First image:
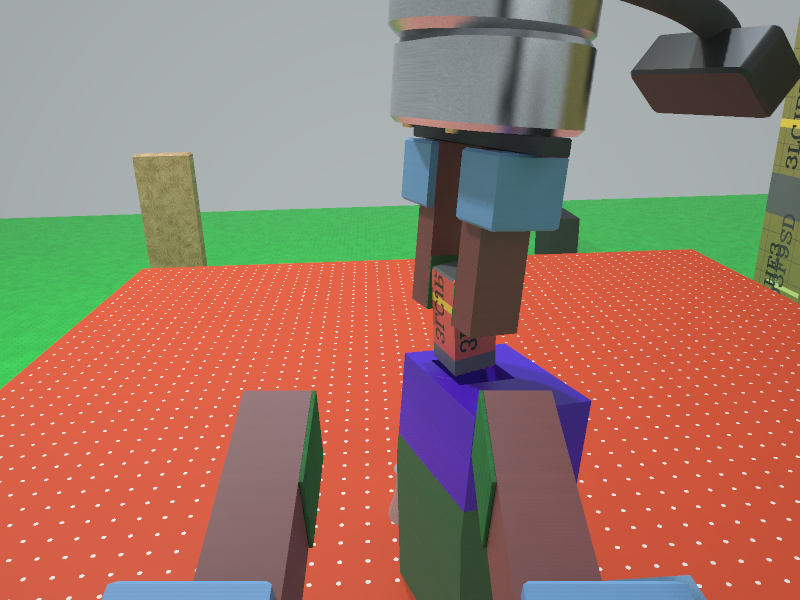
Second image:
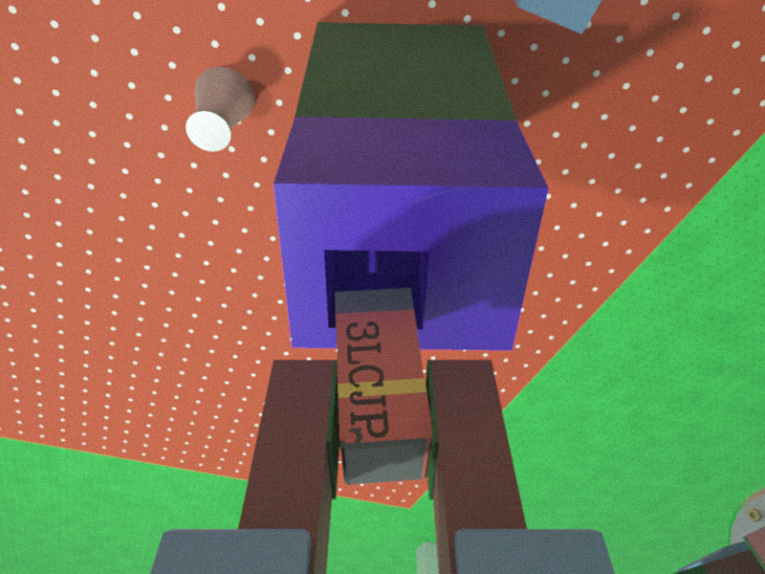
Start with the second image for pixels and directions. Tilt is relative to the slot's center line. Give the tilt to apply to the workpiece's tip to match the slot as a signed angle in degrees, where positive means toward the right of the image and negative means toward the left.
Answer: +5°
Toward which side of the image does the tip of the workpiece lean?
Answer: Left
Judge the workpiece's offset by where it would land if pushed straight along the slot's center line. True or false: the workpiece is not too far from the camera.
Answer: False
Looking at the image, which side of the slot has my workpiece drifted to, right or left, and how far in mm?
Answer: Left, 0.8 mm
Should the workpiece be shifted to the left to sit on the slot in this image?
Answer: No
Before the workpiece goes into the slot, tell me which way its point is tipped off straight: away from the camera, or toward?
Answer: Toward
